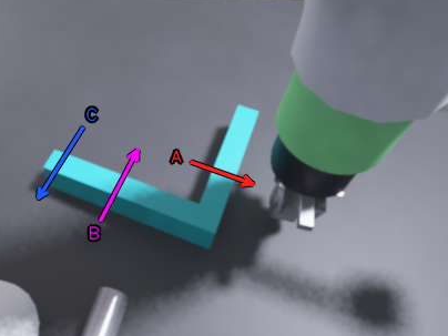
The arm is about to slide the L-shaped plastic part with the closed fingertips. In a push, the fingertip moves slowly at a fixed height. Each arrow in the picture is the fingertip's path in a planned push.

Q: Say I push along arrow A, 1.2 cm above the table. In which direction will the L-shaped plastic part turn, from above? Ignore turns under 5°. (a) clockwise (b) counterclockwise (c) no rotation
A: a
